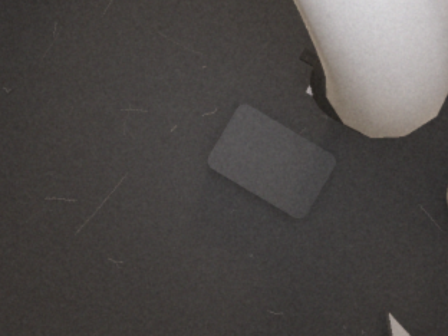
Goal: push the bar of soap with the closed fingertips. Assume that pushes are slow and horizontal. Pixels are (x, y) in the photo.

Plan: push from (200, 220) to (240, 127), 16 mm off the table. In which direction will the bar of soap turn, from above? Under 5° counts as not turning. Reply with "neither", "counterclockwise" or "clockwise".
clockwise
